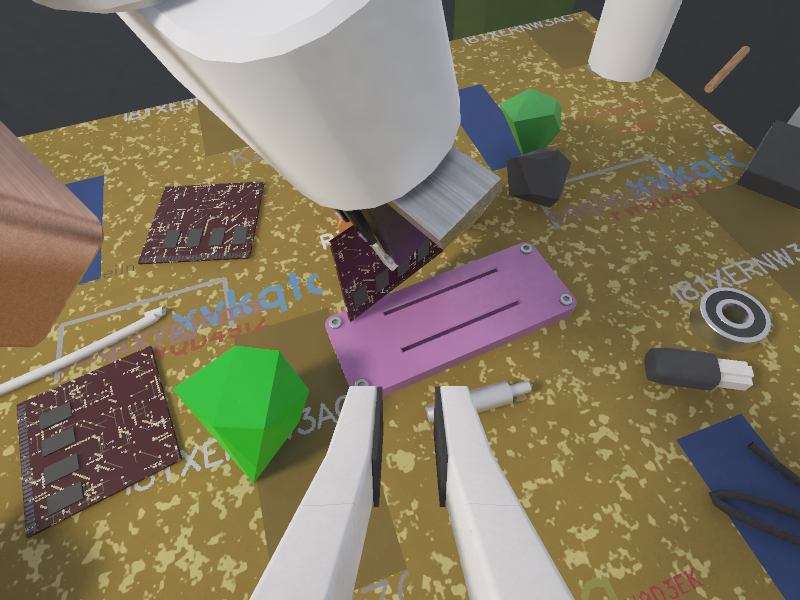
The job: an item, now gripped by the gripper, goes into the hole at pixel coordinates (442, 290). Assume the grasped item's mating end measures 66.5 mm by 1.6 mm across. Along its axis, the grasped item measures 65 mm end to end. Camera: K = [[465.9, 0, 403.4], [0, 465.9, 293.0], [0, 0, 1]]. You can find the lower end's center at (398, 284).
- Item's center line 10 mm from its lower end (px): (397, 273)
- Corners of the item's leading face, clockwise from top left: (350, 318), (439, 251), (441, 252), (352, 320)
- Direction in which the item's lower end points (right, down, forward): [0.02, 0.53, 0.85]
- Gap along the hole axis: 2.0 mm
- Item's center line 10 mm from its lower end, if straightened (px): (397, 273)
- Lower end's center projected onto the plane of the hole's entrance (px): (398, 286)
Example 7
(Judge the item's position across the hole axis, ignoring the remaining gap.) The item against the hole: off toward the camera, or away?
away
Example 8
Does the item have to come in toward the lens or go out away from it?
in
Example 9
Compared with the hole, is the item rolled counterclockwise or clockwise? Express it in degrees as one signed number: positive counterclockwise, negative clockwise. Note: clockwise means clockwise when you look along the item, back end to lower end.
18.2
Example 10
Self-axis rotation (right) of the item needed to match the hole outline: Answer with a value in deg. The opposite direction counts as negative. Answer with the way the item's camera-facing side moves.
-18.2
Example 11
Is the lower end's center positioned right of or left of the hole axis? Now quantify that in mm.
Left, 23.5 mm
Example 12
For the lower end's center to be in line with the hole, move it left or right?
Right
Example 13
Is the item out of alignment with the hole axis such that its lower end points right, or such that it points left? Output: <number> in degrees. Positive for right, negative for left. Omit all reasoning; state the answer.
-0.9
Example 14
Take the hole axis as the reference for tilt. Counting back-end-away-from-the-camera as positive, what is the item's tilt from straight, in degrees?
-2.4 degrees
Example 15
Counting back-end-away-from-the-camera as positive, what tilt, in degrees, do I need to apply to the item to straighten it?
2.4 degrees
